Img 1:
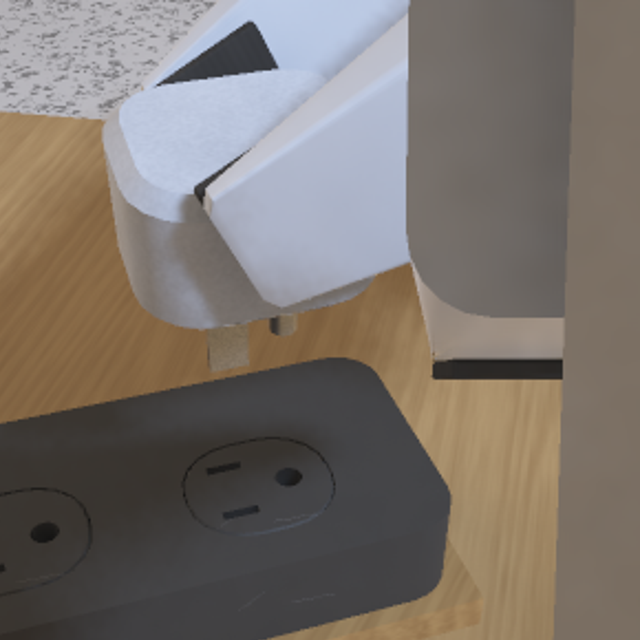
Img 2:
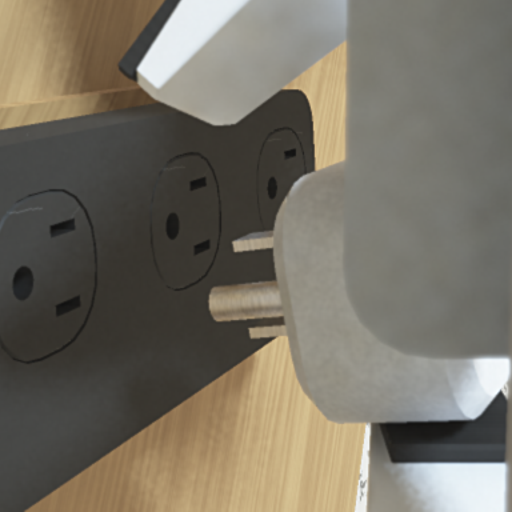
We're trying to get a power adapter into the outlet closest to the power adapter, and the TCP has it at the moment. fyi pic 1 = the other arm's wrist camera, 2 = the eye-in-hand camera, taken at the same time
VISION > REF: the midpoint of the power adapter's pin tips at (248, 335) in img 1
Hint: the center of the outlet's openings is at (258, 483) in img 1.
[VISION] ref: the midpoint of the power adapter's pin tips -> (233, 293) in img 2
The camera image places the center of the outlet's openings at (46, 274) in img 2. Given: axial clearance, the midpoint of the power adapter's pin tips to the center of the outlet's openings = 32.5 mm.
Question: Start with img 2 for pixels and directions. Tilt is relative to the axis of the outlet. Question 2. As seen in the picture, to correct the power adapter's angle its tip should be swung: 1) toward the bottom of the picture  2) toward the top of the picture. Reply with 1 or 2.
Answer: 2
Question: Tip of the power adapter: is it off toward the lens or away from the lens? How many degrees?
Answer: Away from the lens, 2°
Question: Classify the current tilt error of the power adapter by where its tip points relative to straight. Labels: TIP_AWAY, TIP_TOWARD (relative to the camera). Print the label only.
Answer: TIP_AWAY
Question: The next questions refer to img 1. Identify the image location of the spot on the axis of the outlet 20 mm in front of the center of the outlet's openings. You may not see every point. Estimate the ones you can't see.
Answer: (253, 399)
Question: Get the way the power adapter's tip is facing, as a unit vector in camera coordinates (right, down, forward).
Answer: [-0.03, 0.61, 0.79]
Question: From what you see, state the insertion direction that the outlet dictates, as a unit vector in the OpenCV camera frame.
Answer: [0.01, 0.72, 0.70]
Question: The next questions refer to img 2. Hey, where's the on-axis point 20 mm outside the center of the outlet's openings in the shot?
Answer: (157, 281)
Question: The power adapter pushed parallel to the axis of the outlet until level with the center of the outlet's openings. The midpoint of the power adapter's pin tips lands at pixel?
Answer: (46, 281)
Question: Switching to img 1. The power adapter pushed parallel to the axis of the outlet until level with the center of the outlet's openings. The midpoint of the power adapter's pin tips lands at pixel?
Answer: (258, 479)
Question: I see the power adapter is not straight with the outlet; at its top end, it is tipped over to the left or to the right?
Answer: It is tipped to the right.
